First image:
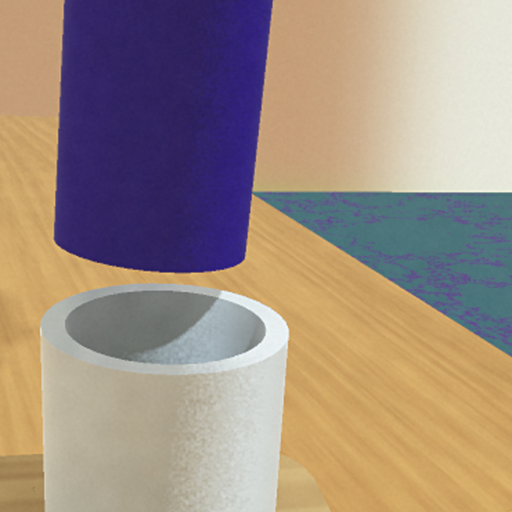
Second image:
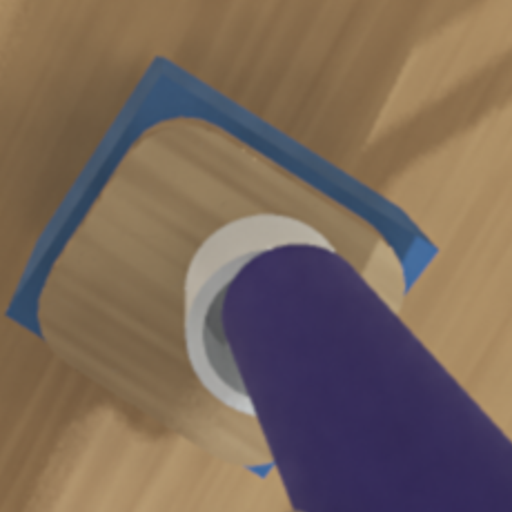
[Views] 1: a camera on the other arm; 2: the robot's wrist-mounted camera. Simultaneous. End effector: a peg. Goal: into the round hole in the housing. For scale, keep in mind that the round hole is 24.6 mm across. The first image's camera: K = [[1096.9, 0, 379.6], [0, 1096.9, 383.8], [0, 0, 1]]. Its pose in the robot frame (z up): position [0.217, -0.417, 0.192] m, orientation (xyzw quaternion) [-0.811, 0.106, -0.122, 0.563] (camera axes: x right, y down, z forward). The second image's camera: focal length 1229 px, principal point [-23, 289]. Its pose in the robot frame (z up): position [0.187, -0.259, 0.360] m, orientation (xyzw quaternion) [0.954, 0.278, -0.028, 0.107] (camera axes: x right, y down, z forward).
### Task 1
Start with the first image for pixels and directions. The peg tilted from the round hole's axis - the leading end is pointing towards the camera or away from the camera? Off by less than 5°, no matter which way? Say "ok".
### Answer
ok
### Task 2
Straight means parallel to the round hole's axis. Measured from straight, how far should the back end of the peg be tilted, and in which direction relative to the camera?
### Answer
3°, toward the camera
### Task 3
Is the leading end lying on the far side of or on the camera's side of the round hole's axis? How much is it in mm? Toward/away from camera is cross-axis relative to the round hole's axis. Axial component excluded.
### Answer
6.0 mm to the far side
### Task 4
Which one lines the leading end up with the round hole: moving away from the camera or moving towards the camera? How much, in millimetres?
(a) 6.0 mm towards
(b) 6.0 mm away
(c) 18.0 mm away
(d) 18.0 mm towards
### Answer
a
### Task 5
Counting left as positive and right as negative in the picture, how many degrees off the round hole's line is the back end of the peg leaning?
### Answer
-3°
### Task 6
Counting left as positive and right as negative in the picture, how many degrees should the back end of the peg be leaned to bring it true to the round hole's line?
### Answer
3°
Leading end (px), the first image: [151, 245]
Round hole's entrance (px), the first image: [167, 324]
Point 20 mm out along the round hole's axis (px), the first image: [171, 165]
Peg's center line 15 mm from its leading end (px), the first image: [160, 125]
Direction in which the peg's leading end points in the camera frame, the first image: [-0.15, 0.93, 0.35]
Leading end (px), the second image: [295, 314]
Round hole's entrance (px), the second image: [275, 334]
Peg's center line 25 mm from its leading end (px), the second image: [324, 361]
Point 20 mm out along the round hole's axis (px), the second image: [285, 372]
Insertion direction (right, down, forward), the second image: [0.16, -0.26, 0.95]
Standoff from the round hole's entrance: 8.3 mm
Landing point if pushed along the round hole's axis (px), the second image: [290, 300]
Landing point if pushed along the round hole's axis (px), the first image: [150, 306]
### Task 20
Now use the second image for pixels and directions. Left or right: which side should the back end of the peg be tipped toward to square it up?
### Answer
Left
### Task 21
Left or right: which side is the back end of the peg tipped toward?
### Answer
Right
